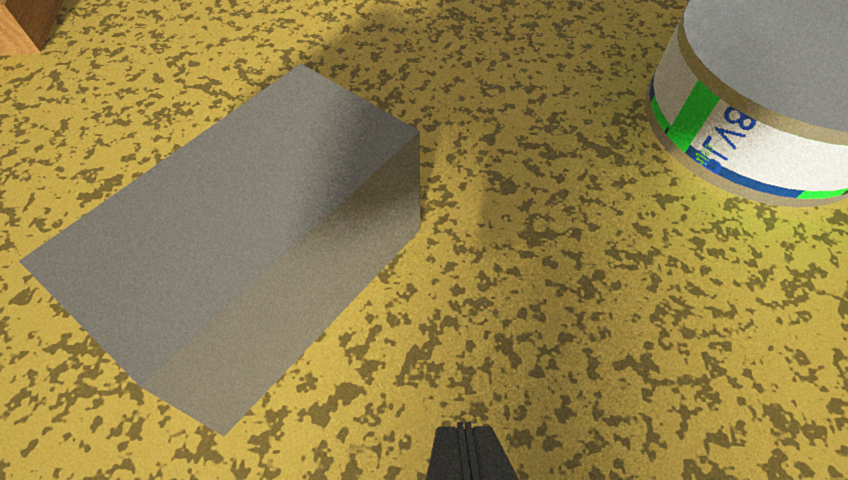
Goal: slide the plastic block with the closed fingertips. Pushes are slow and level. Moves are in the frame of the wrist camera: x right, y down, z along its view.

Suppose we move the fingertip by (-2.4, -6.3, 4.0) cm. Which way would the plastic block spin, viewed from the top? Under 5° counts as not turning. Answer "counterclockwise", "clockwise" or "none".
counterclockwise
